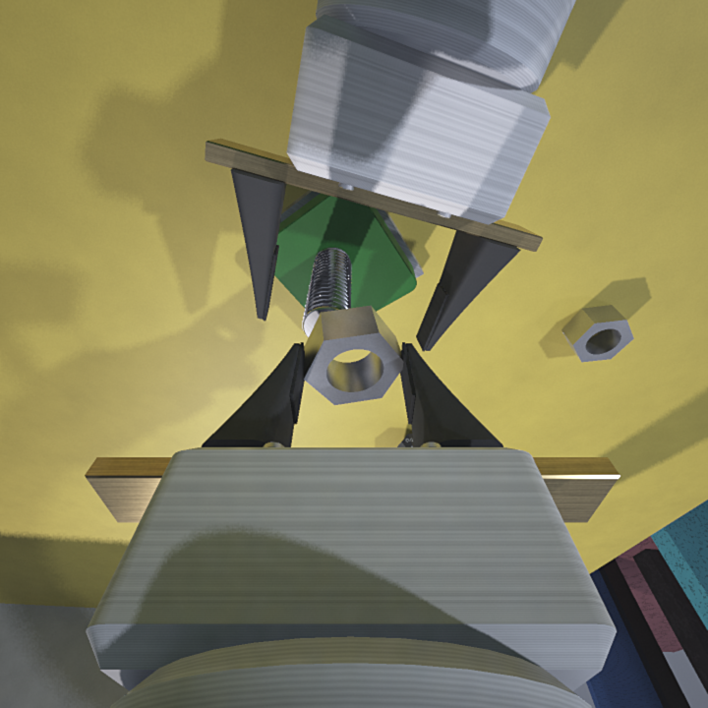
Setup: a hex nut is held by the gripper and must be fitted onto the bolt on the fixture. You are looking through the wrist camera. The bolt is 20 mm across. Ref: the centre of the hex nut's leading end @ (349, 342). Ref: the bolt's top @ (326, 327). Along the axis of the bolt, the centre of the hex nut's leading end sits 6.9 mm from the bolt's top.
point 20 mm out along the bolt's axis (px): (323, 360)
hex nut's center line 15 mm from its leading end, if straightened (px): (349, 368)
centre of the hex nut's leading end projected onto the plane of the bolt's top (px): (349, 332)
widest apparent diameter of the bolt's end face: 45 px
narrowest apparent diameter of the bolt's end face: 36 px
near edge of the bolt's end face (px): (327, 309)
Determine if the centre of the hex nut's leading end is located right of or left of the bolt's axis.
right
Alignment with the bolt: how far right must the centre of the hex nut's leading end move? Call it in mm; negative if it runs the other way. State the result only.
-9.4
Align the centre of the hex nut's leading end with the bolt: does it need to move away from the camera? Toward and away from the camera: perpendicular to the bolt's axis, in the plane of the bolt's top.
no
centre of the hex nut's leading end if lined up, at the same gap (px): (325, 338)
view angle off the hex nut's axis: 39°
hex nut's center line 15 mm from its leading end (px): (354, 368)
